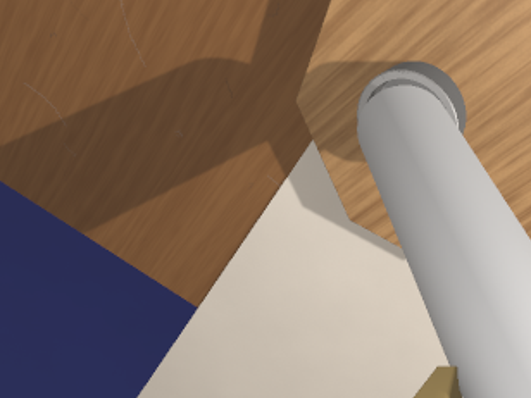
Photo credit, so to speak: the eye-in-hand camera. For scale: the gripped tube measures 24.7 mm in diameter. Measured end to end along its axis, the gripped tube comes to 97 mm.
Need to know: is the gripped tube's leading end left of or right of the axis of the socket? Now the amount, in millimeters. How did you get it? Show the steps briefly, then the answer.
Tip at (405, 132), socket at (408, 125)
Gap along the axis ≈ 14.9 mm
Pushed straight in, it lands at (417, 119)
Its miss has a component of 10.0 px right
Scale that way ≈ 3.4 px/mm
Offset = 10.0 / 3.4 = 2.9 mm
Answer: Right, 2.9 mm
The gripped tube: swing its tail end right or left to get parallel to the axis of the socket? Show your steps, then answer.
Tip at (405, 132)
50 mm back along its center line: (466, 249)
If it were straight, that would be at (343, 200)
The difference has a component of 105.0 px right
At about 5.05 px/mm, that's 105.0 / 5.05 = 20.8 mm
Its tail end leans asin(20.8 / 50) = 25° that way, so its tip points left
Answer: Left
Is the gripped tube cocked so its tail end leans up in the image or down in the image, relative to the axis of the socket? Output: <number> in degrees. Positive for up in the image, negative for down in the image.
-15
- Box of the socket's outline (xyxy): [364, 78, 450, 168]
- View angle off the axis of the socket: 19°
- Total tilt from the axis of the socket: 29°
